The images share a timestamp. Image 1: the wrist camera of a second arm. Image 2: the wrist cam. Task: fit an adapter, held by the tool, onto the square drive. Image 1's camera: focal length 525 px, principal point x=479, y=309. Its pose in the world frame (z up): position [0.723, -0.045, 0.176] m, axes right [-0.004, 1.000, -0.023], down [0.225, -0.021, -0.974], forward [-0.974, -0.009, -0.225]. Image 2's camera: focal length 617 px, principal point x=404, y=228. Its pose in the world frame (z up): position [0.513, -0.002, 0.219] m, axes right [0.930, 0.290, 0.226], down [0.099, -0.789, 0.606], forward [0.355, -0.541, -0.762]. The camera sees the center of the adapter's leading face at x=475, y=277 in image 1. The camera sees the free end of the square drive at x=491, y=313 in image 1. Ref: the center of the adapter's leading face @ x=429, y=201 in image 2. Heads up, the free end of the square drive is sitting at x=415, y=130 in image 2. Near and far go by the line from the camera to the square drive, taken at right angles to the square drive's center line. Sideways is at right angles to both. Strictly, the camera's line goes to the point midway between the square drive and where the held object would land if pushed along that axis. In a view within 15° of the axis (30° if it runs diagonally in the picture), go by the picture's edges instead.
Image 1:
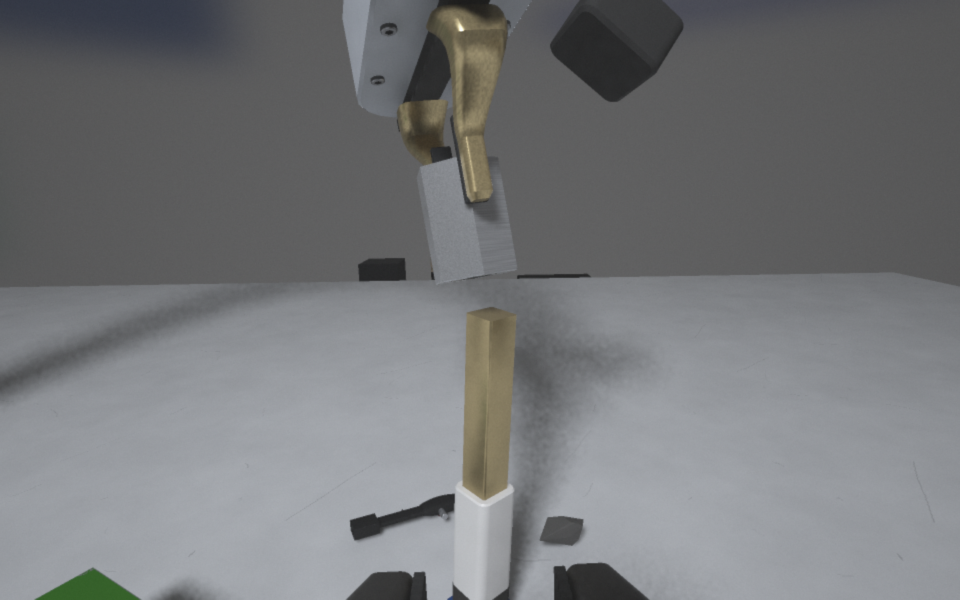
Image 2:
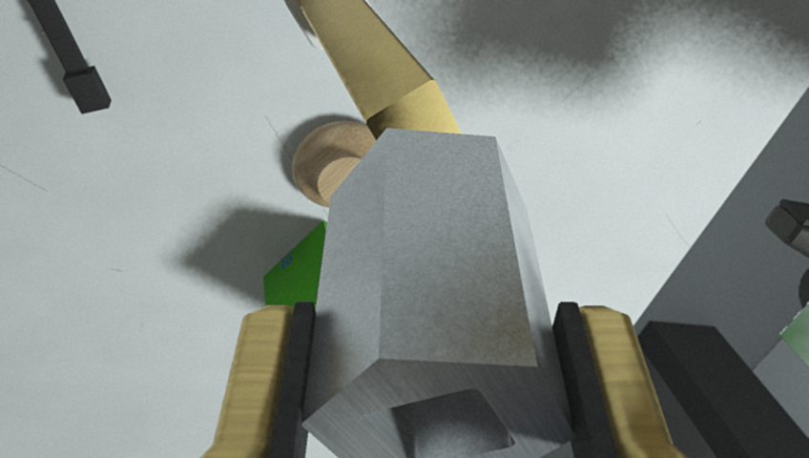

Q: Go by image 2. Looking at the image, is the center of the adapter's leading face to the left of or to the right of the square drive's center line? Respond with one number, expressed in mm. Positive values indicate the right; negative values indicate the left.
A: -4.3
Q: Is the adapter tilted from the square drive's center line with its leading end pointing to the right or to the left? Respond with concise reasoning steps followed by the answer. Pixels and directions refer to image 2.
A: Leading end at x=429, y=201
30 mm back along its center line: x=437, y=373
If it were straight, that would be at x=516, y=343
The difference has a component of 83.2 px to the left
At about 8.75 px/mm, that's 83.2 / 8.75 = 9.5 mm
Its back end leans asin(9.5 / 30) = 18° that way, so its leading end points to the right
Final answer: Right
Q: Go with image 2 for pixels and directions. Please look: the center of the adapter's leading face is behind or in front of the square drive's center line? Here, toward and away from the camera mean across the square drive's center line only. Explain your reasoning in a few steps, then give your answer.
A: Image 2: leading end at x=429, y=201, square drive at x=415, y=130
Image 1: leading end at x=475, y=277, square drive at x=491, y=313
Let g be the gap along the axis, d the offset away from image 2's camera, and s the offset to the right in image 2
s ≈ -4.3 mm
In image 2 it looks 9.9 mm out along the axis: 0.54 g + 0.84 d + 0.03 s = 9.9
In image 1 it looks 12.0 mm out along the axis: 0.96 g - 0.21 d - 0.19 s = 12.0
Solving: g = 12.5 mm, d = 3.9 mm
Final answer: Behind
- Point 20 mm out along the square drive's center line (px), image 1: x=493, y=256
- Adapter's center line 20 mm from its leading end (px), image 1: x=465, y=218
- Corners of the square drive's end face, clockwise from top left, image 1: x=465, y=312, x=491, y=306, x=517, y=314, x=491, y=321
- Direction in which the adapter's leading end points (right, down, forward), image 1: [0.17, 0.98, 0.03]
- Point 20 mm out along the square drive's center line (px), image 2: x=461, y=195
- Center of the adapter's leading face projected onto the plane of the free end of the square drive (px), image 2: x=405, y=161
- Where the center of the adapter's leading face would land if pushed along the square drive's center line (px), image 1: x=474, y=313
